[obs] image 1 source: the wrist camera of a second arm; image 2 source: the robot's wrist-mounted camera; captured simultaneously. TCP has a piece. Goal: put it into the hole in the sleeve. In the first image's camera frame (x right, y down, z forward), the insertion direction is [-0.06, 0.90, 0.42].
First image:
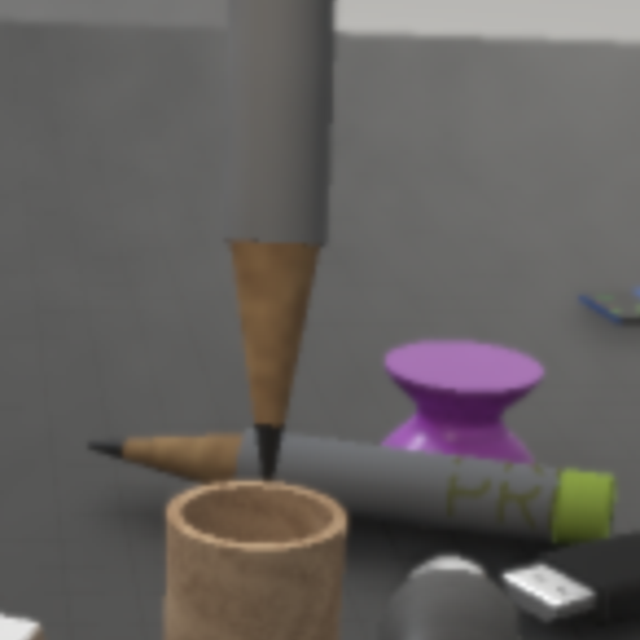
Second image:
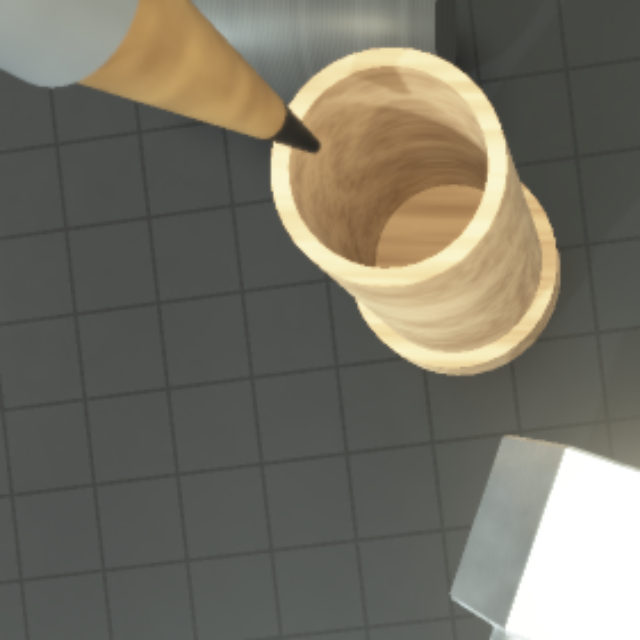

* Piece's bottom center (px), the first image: (267, 482)
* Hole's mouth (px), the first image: (256, 514)
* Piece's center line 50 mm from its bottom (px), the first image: (279, 110)
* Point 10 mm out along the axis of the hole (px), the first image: (259, 444)
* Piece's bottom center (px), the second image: (314, 146)
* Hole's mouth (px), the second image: (387, 167)
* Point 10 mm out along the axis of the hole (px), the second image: (361, 128)
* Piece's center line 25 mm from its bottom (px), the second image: (136, 33)
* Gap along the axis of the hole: 1.9 mm
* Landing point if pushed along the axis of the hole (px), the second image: (320, 153)
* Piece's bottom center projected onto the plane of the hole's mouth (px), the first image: (267, 495)
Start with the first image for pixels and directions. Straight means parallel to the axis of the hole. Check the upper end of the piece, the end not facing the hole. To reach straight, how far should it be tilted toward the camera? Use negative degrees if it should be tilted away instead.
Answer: 16°
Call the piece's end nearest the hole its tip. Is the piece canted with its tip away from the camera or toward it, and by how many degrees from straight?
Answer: Tip toward the camera, 16°
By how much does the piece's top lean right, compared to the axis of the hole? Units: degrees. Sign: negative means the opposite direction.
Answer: 0
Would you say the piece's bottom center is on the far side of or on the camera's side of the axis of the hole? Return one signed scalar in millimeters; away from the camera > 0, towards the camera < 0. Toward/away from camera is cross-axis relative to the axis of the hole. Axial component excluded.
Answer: 7.1
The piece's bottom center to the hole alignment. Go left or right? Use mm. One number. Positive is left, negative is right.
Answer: 1.4
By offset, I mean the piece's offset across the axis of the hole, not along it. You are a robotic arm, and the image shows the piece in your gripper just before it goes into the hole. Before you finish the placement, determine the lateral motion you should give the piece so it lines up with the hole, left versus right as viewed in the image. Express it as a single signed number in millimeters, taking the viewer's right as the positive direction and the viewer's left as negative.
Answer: -1.4 mm
